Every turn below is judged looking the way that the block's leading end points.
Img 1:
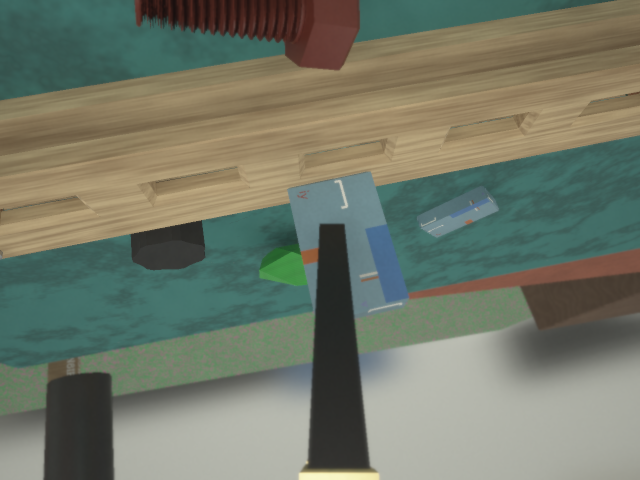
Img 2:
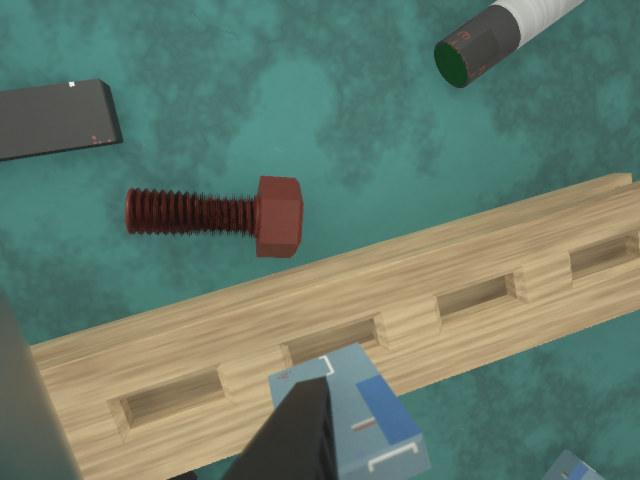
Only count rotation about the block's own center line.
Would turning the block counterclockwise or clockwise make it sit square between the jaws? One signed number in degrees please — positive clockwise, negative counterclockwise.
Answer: 2
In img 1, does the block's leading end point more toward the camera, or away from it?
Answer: away
